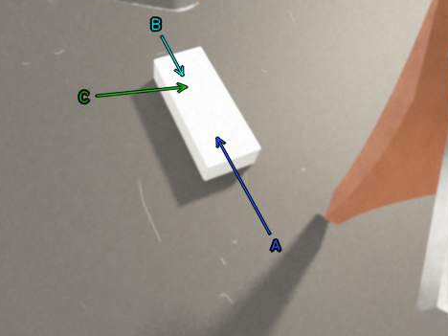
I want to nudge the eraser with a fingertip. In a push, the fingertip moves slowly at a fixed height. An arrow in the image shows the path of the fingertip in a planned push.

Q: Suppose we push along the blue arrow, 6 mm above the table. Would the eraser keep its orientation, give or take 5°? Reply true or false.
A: true

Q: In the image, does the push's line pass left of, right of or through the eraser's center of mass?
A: Through it

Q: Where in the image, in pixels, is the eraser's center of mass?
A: [202, 109]

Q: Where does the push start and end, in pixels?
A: From [269, 233] to [217, 138]
